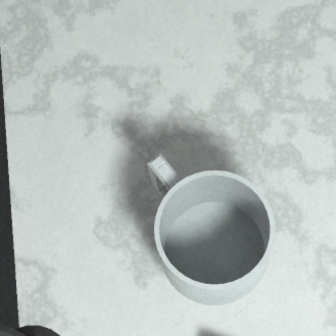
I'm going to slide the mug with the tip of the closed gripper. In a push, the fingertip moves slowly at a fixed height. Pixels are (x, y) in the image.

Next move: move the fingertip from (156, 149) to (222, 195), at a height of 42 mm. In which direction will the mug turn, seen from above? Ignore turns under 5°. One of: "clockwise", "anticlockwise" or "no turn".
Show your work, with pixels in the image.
In the image, it goes mostly right.
The center of mass is at (209, 236).
The push's line passes above the center of mass.
Pushing right, above the center of mass, turns it clockwise.
Answer: clockwise
